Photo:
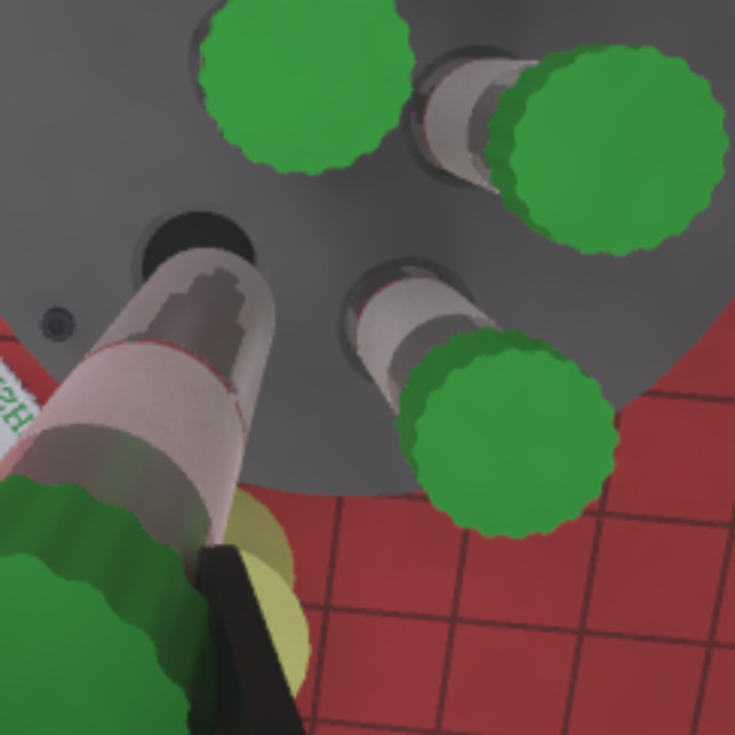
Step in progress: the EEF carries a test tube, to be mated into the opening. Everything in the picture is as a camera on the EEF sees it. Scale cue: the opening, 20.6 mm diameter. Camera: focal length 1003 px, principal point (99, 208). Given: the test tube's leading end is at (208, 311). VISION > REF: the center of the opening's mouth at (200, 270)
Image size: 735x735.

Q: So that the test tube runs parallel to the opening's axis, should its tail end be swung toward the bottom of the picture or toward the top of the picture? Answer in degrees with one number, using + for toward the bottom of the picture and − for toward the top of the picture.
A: 0
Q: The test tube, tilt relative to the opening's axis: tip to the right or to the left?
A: Right
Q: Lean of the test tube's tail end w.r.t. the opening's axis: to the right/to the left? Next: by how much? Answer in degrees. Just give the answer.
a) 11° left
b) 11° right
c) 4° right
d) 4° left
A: a
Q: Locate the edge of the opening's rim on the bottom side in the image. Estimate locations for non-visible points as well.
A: (199, 326)
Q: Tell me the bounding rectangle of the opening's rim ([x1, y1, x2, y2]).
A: [142, 213, 258, 326]
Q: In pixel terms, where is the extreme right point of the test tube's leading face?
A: (269, 315)
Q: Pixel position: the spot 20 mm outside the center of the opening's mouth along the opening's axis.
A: (206, 299)
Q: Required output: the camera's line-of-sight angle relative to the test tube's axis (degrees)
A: 17°
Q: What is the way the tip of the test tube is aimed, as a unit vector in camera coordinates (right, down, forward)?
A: [0.24, -0.16, 0.96]
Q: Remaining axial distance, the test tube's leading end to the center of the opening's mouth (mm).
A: Can't tell exactly from nearly end-on: roughly 16 to 35 mm. A look from the side would settle it.
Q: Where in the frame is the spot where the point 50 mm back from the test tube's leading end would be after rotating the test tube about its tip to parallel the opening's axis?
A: (236, 444)
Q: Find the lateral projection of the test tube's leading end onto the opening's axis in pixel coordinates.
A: (208, 311)
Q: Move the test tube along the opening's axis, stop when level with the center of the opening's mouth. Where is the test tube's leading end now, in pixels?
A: (200, 270)
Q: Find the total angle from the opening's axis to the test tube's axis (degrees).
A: 11°
